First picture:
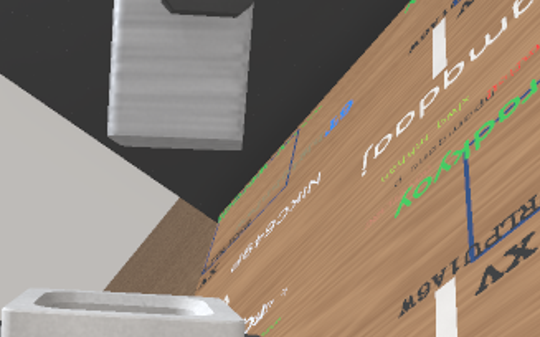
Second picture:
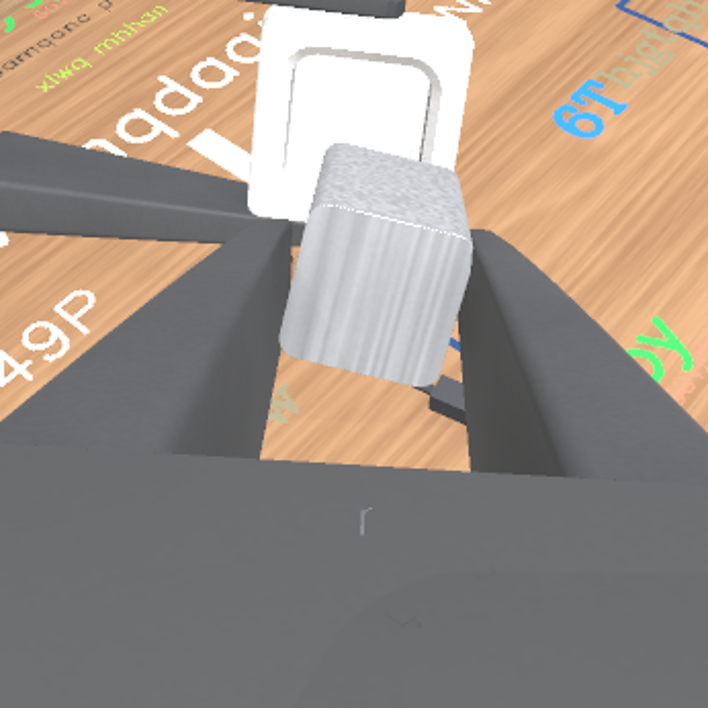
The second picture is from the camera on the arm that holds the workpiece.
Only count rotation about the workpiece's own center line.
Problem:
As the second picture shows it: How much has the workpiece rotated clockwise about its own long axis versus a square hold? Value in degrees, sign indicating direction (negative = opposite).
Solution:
11

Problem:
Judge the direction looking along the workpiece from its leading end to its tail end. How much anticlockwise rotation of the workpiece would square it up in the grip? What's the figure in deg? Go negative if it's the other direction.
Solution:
-11

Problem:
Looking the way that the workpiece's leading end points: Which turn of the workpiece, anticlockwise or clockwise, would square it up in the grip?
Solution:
Anticlockwise
